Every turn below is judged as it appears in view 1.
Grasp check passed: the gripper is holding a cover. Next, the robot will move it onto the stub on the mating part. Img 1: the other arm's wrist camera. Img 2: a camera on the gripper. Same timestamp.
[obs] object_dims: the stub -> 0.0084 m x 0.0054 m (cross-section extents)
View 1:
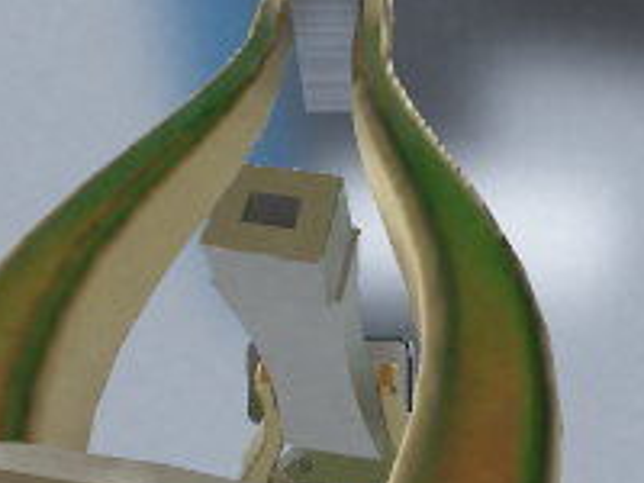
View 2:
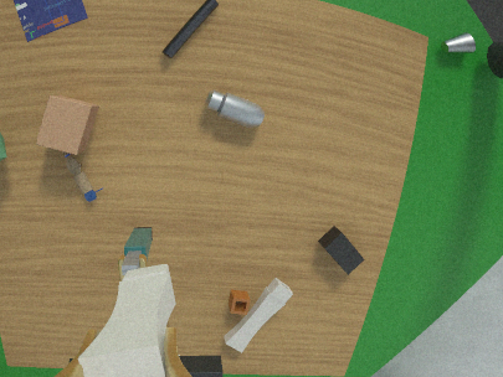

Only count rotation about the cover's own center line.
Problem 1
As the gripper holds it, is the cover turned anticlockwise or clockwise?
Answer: Clockwise

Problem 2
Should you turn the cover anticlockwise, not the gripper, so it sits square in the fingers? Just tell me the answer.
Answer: Yes
